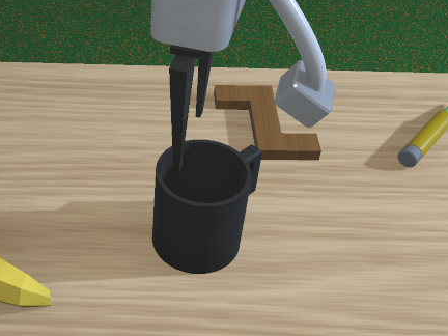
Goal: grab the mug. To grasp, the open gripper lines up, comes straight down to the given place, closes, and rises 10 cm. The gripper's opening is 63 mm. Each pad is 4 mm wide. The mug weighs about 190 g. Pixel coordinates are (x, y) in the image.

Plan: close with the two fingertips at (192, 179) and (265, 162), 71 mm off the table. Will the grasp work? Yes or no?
Yes
